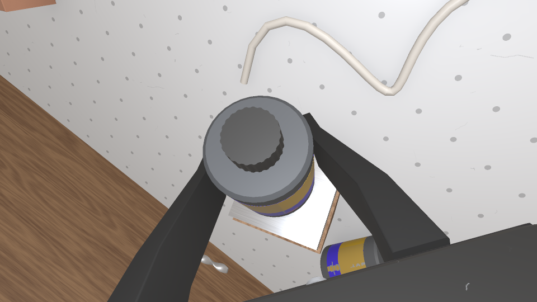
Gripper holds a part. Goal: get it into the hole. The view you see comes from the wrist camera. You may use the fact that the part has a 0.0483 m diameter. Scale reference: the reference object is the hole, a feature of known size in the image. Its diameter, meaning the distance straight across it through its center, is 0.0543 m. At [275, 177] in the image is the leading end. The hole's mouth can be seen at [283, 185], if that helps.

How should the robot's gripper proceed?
Tilt the part's rear end 3° to the left, pivoting on its leading end. Move the part 6.4 mm to the left and 9.6 mm toward the top of the picture. Then push it straight in.
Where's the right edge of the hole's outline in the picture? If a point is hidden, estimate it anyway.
[315, 184]
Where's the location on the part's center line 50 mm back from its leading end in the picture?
[261, 154]
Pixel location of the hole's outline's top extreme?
[282, 155]
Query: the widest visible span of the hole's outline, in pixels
63 px
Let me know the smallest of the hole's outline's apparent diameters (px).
61 px
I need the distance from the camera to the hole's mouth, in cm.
27.0 cm
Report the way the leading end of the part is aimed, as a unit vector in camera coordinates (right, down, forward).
[0.15, 0.30, 0.94]
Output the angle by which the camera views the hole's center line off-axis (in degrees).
14°
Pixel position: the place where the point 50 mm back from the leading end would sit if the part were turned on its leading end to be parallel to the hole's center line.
[256, 155]
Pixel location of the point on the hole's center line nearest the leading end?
[265, 163]
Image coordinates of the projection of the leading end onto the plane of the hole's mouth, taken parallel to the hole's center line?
[290, 196]
